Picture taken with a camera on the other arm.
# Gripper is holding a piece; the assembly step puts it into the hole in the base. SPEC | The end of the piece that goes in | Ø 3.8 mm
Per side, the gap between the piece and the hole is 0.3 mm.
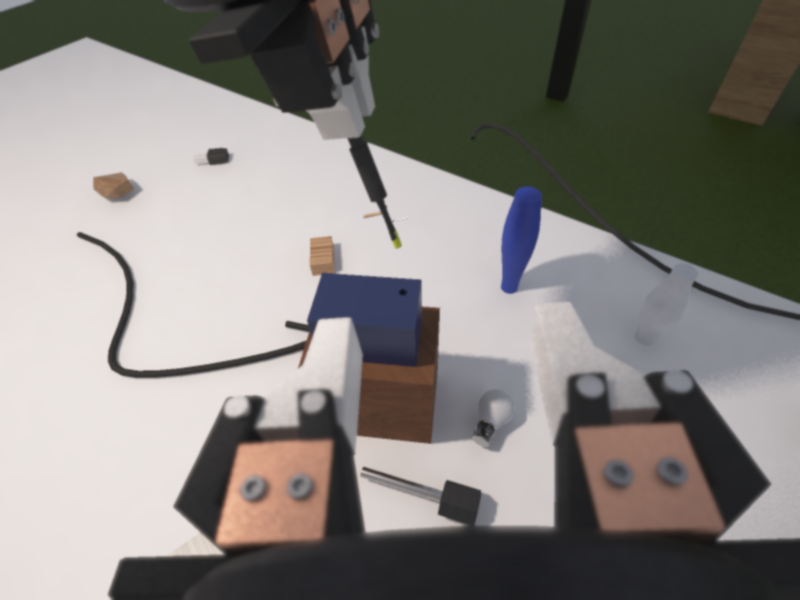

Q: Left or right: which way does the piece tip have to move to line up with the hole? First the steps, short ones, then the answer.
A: Tip at (398, 246), hole at (403, 292)
Gap along the axis ≈ 33.1 mm
Pushed straight in, it lands at (401, 293)
Its miss has a component of 2.2 px left
Scale that way ≈ 1.97 px/mm
Offset = 2.2 / 1.97 = 1.1 mm
Answer: Right

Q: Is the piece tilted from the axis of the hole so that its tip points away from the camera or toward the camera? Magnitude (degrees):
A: 12° toward

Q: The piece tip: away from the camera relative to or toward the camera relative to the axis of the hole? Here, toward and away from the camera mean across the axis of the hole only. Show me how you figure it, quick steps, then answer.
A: Tip at (398, 246), hole at (403, 292)
Gap along the axis ≈ 33.1 mm
Pushed straight in, it lands at (401, 293)
Its miss has a component of 1.6 px toward the camera
Scale that way ≈ 1.49 px/mm
Offset = 1.6 / 1.49 = 1.1 mm
Answer: Toward

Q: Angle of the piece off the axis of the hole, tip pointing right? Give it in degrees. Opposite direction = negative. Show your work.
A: Tip at (398, 246)
50 mm back along its center line: (356, 143)
If it were straight, that would be at (392, 148)
The difference has a component of 36.4 px left
At about 2.62 px/mm, that's 36.4 / 2.62 = 13.9 mm
Its top leans asin(13.9 / 50) = 16° that way, so its tip points right
Answer: 16
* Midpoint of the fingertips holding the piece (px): (349, 122)
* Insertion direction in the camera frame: [0.04, 0.64, 0.77]
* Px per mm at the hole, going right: 2.0
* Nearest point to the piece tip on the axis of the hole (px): (400, 244)
